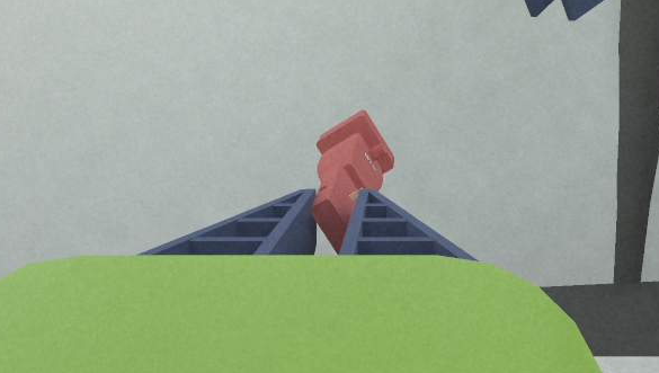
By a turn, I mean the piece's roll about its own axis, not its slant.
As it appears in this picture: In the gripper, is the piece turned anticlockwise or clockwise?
Anticlockwise
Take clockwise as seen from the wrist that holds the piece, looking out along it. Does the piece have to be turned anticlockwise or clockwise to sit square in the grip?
Clockwise
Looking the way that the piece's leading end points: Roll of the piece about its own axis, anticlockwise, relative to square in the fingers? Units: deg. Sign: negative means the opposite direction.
31.6
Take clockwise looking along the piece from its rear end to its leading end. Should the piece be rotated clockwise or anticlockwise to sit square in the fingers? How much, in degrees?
Clockwise, 31.6°
